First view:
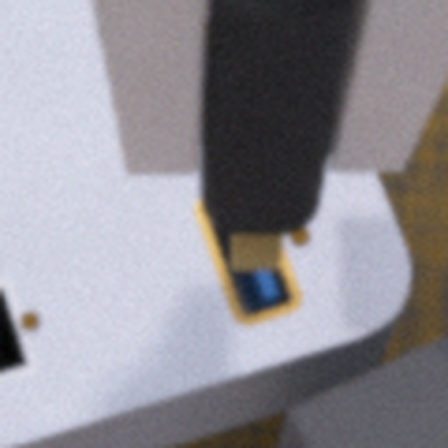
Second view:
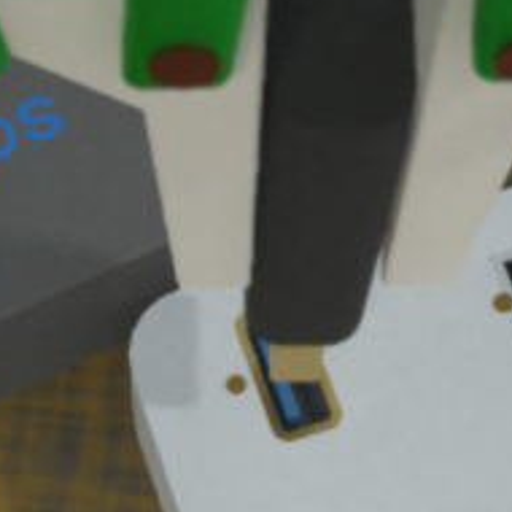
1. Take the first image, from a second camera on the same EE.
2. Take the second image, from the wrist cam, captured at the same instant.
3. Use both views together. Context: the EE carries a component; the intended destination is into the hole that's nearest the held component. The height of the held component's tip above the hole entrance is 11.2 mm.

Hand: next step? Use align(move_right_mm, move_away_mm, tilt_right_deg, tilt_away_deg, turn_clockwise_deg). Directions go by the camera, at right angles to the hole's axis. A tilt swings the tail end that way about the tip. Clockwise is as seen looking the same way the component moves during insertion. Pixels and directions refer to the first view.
align(-0.1, 0.2, 1, 0, -18)
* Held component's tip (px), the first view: (254, 211)
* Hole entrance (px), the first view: (247, 253)
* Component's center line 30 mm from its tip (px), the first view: (268, 60)
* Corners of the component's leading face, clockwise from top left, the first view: (229, 154), (277, 153), (280, 270), (231, 271)
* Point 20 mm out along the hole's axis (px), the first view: (257, 170)
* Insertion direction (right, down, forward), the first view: [0.09, 0.31, 0.95]
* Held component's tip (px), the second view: (292, 323)
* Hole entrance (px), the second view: (287, 369)
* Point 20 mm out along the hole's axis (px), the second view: (299, 286)
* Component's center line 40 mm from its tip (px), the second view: (329, 107)
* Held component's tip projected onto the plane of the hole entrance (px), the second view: (286, 367)
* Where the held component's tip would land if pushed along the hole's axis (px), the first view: (249, 256)
